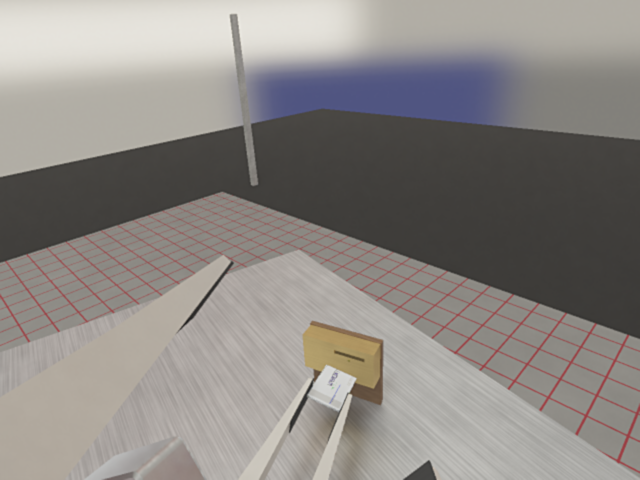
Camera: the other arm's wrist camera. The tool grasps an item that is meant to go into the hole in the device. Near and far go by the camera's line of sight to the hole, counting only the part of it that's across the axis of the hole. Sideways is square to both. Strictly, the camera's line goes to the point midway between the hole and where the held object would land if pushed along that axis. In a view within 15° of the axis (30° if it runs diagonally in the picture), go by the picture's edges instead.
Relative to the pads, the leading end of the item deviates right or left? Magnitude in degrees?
4° right
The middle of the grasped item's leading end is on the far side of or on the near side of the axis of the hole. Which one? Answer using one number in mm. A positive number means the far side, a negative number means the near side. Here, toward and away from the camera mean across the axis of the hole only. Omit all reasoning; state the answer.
4
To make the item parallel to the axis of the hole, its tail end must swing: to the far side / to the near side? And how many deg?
1° to the far side
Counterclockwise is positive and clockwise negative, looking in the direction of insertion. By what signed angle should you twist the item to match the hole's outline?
+12°
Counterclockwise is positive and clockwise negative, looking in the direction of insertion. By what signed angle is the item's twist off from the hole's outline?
-12°
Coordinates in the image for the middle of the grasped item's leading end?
[341, 372]
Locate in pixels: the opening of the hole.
[348, 356]
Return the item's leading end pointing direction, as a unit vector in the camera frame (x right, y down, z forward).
[0.42, -0.41, 0.81]
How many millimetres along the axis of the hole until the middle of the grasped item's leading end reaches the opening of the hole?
14 mm
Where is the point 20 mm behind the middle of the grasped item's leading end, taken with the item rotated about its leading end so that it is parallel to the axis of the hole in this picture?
[328, 390]
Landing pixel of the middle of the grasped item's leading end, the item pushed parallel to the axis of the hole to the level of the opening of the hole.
[348, 360]
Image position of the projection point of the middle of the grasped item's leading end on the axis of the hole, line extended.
[341, 368]
